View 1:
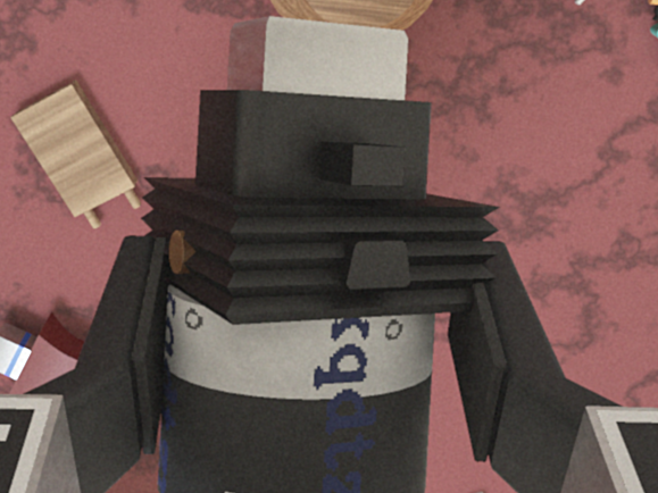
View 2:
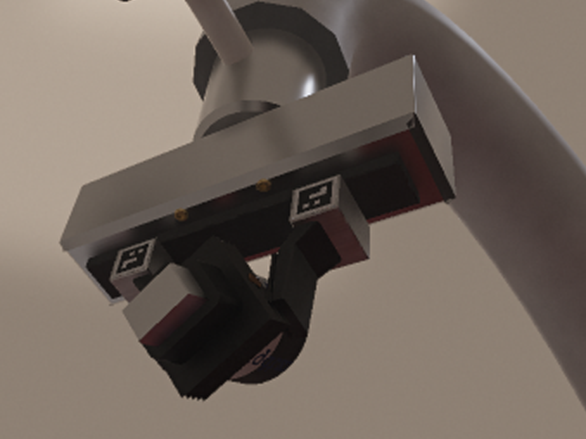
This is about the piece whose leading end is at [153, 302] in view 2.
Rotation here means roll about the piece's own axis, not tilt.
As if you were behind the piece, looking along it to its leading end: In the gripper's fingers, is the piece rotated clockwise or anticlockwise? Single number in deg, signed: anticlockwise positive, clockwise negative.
-26
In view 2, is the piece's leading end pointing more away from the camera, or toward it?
Toward
